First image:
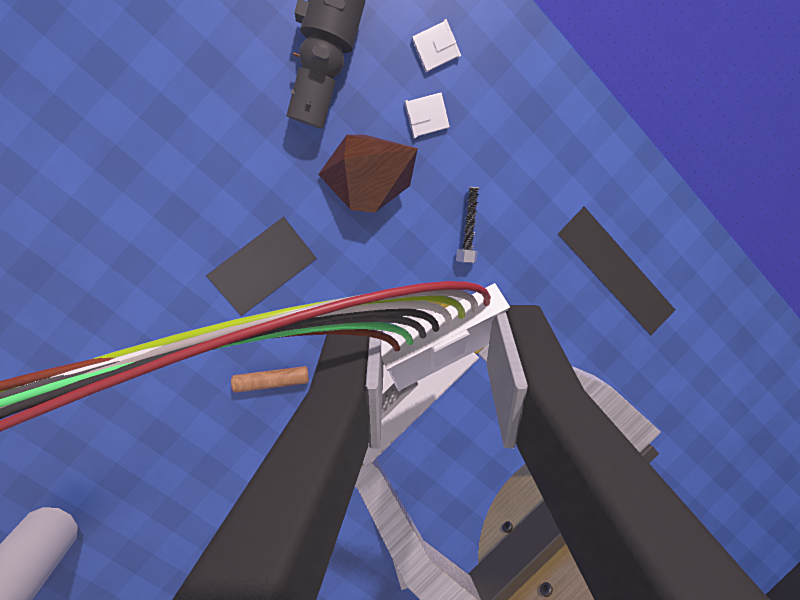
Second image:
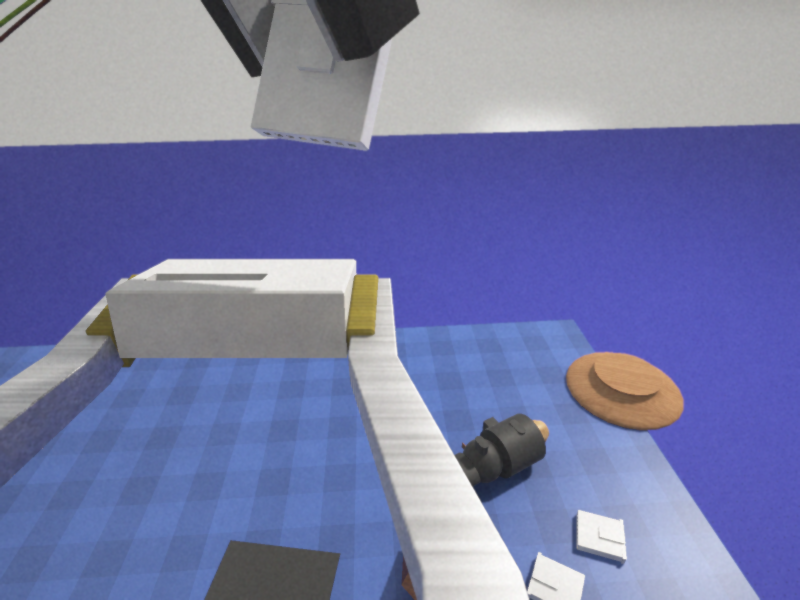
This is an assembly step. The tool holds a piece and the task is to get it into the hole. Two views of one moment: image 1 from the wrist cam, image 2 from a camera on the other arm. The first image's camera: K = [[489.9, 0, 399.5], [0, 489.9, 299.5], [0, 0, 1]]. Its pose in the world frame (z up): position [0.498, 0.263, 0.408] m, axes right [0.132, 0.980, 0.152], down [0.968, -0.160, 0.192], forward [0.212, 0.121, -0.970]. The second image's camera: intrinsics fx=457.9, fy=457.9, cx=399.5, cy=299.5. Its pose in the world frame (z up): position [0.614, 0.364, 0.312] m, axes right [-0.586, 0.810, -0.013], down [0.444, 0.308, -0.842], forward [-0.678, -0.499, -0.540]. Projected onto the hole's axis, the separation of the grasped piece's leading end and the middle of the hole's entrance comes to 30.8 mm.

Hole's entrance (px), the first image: (382, 406)
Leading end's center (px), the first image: (439, 358)
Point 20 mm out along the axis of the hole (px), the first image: (380, 423)
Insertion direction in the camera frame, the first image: [0.00, -0.02, 1.00]
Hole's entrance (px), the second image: (207, 276)
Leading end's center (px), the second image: (308, 139)
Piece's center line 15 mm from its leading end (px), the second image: (322, 72)
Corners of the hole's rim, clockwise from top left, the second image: (142, 280), (155, 273), (268, 273), (261, 280)
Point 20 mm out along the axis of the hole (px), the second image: (194, 190)
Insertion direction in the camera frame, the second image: [0.00, 0.94, 0.33]
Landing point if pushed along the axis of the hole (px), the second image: (317, 273)
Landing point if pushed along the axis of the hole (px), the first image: (431, 345)

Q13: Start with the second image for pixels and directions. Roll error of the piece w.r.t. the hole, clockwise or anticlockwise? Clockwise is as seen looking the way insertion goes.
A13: Clockwise

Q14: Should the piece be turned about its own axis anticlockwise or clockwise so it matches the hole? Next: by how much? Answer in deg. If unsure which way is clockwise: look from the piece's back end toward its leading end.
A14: Anticlockwise, 17.1 deg

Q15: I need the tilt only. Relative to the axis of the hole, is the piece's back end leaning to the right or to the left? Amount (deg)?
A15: Right, 16.9 deg

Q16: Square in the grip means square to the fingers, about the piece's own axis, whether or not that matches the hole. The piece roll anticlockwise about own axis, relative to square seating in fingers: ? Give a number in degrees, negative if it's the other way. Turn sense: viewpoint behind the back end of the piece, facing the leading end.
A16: 26.7

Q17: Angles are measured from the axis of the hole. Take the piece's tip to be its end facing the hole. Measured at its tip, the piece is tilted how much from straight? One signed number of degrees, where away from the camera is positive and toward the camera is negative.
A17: -13.3°

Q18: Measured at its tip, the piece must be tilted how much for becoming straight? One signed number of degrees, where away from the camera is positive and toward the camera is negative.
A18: +13.3°

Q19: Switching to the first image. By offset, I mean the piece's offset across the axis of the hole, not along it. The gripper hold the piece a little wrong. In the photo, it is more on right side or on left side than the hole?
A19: Right side

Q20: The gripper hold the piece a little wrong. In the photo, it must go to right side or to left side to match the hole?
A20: Left side
